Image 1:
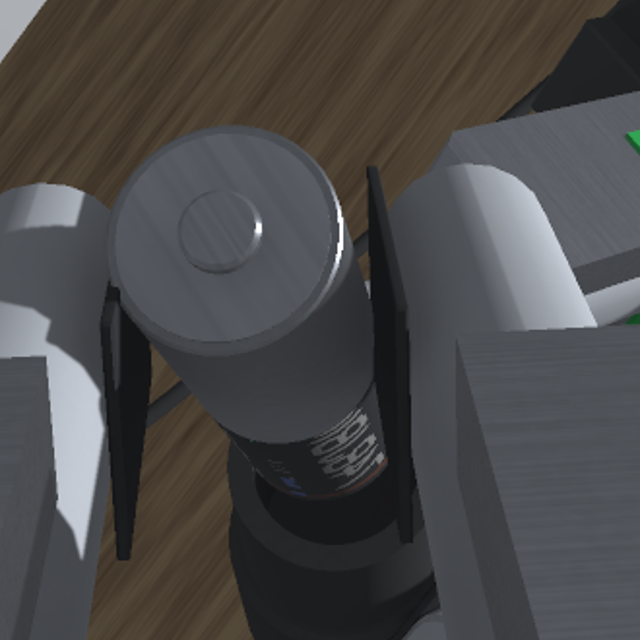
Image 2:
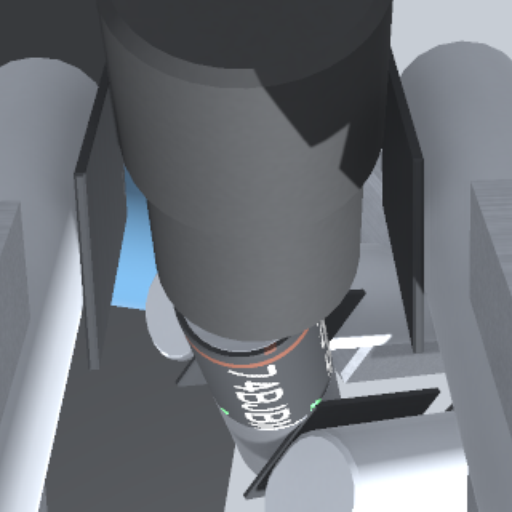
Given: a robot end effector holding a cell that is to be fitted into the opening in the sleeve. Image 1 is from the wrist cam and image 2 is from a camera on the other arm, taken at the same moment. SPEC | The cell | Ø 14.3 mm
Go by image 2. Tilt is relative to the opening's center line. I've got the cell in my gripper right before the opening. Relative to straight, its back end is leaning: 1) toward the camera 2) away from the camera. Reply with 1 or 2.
2
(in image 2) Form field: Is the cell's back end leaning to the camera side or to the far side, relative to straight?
The back end leans 8.8° to the far side.
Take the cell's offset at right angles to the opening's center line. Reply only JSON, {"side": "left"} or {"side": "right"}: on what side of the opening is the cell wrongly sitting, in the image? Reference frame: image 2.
{"side": "left"}
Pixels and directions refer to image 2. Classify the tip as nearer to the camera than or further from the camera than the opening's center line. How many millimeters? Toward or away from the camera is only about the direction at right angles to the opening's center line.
further, 0.2 mm
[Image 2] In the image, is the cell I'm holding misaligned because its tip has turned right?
No
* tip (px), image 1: (321, 417)
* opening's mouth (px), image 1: (335, 461)
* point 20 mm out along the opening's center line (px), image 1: (328, 372)
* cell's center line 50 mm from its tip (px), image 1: (222, 234)
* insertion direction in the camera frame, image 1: [0.01, 0.57, 0.82]
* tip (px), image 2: (243, 287)
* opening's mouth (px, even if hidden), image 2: (257, 247)
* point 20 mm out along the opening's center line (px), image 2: (262, 349)
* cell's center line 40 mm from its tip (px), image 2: (283, 405)
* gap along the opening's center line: 7.4 mm
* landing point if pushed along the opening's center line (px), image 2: (240, 247)
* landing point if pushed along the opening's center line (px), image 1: (324, 447)
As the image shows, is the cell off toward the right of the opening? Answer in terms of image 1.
No
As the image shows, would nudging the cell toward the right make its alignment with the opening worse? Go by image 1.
No
